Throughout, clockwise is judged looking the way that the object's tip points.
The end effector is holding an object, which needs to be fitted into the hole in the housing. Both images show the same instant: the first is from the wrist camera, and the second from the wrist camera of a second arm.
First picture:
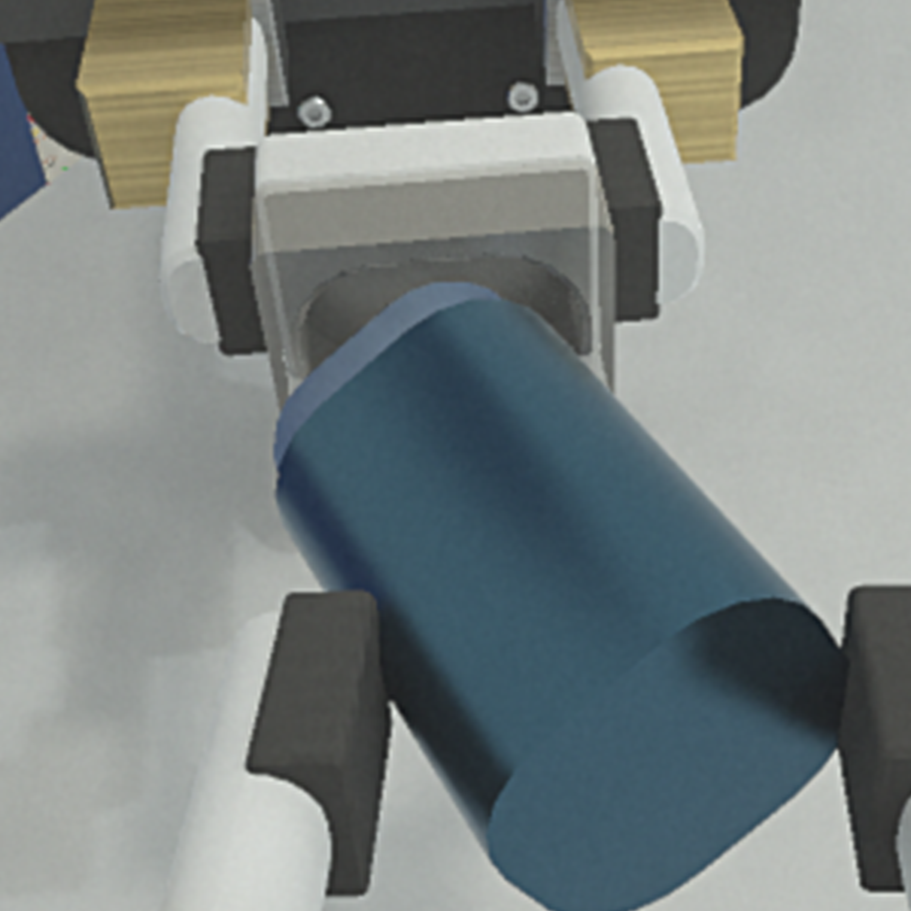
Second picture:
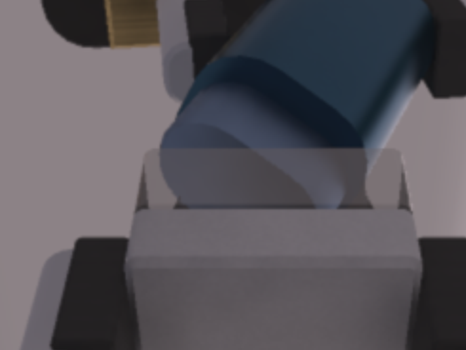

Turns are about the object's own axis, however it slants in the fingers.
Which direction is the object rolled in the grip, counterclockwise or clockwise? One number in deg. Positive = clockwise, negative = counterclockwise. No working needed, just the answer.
-28.3
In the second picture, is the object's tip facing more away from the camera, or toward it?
toward
